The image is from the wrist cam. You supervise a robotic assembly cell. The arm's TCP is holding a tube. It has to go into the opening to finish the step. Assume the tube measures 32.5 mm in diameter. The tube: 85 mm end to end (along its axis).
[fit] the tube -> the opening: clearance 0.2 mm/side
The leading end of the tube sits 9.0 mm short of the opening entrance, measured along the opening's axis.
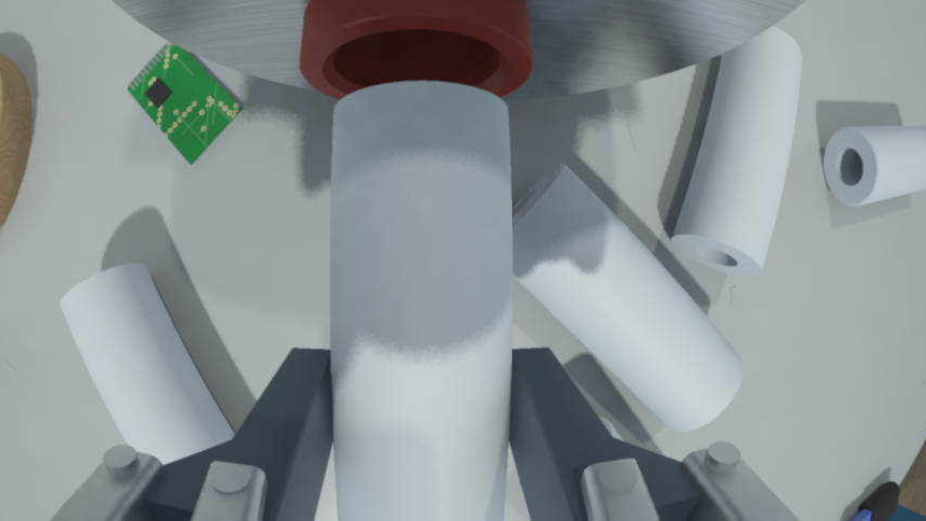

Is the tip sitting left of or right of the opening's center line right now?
Right
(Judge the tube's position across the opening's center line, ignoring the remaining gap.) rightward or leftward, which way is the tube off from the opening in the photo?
rightward
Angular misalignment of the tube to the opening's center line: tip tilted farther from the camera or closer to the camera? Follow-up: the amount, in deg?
0 degrees
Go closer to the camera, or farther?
Farther.
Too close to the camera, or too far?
Too close.
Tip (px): (421, 114)
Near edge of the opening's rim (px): (415, 34)
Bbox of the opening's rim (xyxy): [332, 35, 500, 102]
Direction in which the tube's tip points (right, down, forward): [0.00, -1.00, 0.09]
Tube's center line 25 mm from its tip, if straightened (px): (421, 248)
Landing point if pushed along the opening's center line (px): (420, 70)
